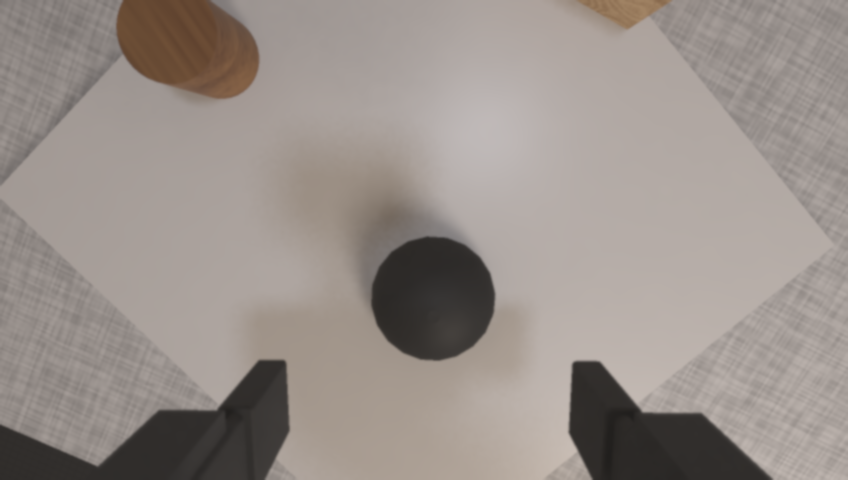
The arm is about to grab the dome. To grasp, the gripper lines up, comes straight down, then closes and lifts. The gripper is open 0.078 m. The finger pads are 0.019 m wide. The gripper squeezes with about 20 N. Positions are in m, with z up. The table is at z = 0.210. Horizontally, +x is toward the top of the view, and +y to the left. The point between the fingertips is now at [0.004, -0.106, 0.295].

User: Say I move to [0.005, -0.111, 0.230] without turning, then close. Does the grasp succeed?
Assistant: No
